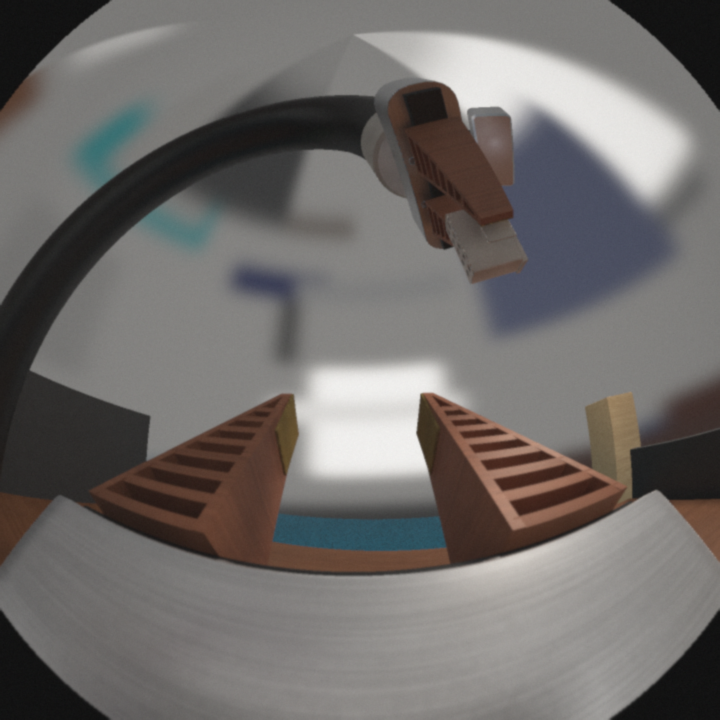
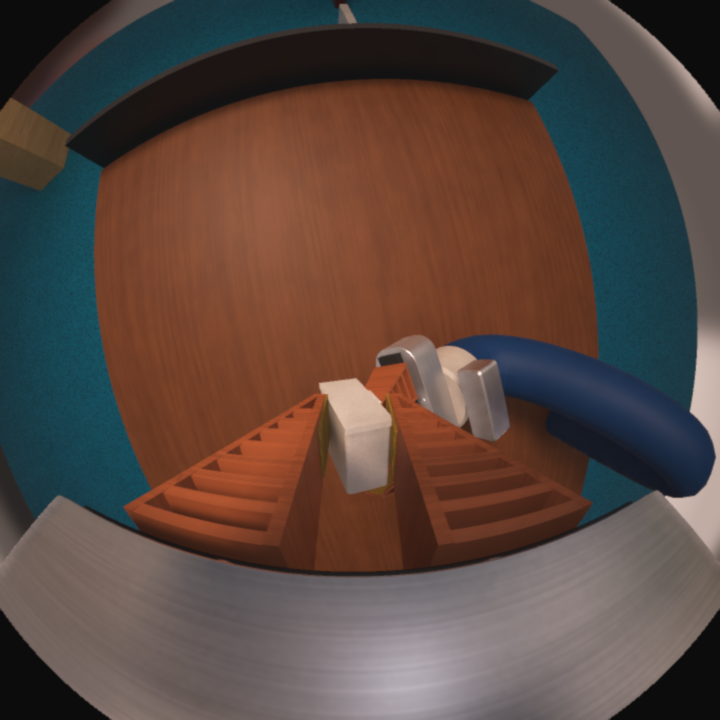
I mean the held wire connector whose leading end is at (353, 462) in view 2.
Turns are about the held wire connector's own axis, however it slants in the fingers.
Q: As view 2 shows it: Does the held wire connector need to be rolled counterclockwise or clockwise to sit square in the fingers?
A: clockwise

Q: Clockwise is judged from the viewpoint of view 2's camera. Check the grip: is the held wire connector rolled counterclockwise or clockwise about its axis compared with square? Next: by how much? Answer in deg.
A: counterclockwise, 19°

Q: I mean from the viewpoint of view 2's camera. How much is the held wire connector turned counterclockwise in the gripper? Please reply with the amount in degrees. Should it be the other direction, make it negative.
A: 19

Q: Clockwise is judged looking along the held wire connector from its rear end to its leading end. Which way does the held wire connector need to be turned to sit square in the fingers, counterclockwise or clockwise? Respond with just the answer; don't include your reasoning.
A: clockwise
